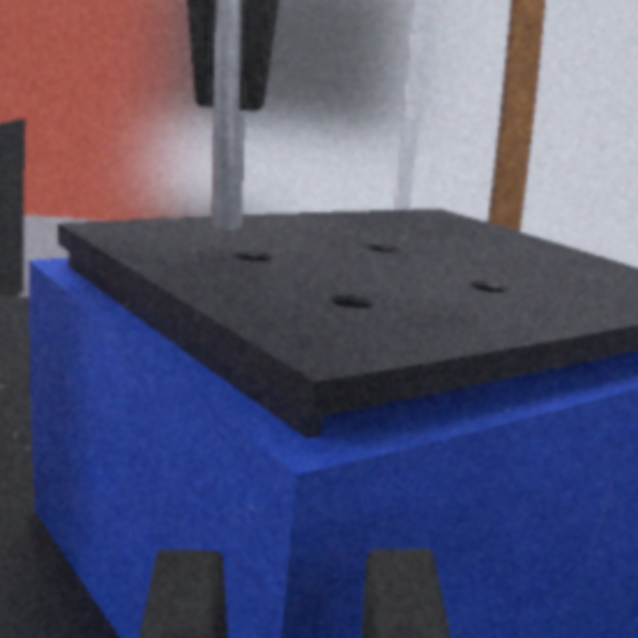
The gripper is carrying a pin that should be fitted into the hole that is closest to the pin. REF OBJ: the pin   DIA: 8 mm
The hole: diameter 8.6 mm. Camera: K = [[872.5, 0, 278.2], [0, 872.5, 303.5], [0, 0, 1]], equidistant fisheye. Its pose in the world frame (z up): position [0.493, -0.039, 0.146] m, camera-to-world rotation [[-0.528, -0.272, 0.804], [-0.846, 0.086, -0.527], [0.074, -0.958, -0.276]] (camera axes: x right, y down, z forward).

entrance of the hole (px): (253, 256)
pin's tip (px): (226, 225)
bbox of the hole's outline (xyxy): [236, 252, 270, 260]
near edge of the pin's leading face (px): (226, 229)
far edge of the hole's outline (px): (253, 252)
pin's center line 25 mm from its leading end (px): (228, 128)
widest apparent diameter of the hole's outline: 34 px
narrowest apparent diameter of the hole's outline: 8 px
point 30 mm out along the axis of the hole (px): (261, 138)
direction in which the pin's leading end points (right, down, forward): [-0.04, 0.94, 0.35]
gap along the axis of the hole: 6.8 mm
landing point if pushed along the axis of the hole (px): (225, 251)
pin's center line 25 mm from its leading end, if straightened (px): (233, 128)
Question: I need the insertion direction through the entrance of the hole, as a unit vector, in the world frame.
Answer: [0.00, 0.00, -1.00]
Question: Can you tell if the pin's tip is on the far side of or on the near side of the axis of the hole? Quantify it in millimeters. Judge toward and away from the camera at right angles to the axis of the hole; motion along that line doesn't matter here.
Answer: Hard to tell from this view: somewhere between 1.0 mm to the near side and 10.0 mm to the far side. I'd look again from closer, or from another side.
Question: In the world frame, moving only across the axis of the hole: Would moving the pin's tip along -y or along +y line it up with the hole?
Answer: -y
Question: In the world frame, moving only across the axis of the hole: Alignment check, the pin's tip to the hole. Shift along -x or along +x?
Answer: -x
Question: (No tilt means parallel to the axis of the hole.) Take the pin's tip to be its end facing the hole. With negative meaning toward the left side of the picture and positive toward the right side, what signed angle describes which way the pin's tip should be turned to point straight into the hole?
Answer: -2°
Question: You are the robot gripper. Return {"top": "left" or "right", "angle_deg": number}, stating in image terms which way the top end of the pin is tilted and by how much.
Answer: {"top": "left", "angle_deg": 2}
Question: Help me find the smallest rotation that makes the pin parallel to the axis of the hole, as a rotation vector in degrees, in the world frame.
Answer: [4, 3, 0]
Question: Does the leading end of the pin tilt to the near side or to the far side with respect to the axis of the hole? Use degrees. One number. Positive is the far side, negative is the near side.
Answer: 4
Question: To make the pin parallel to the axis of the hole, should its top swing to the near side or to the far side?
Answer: far side
